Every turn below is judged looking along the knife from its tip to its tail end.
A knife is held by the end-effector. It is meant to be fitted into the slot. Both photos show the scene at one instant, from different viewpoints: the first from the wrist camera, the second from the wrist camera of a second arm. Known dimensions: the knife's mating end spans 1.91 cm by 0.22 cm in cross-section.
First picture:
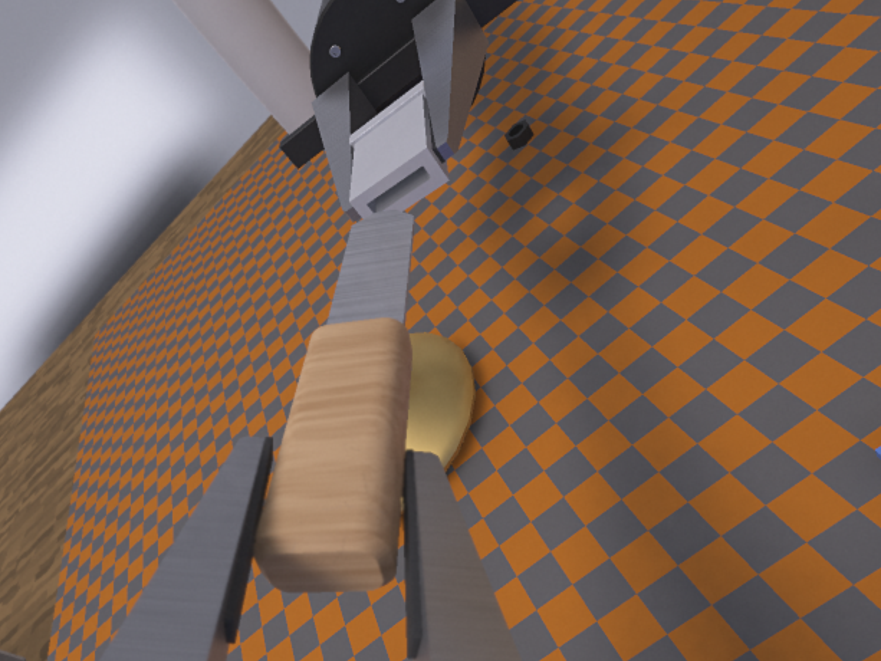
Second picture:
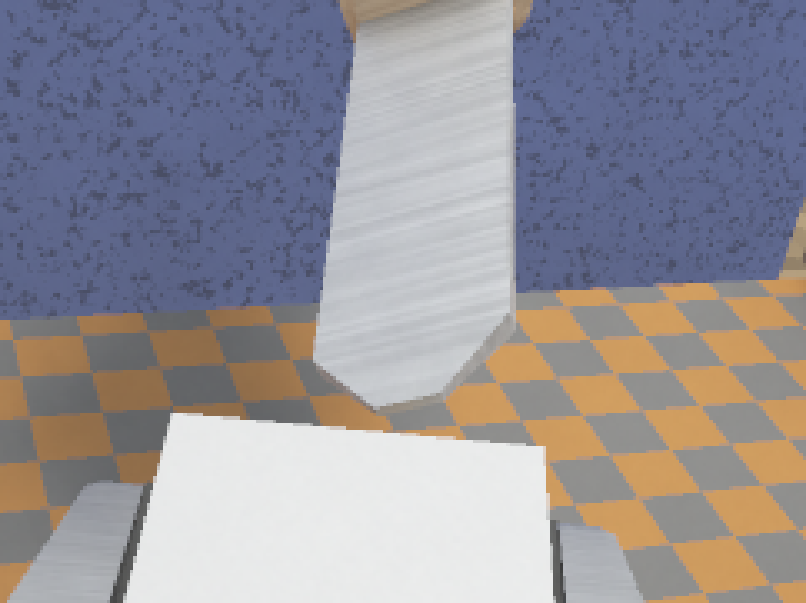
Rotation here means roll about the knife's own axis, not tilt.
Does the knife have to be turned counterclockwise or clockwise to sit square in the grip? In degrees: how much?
17° counterclockwise
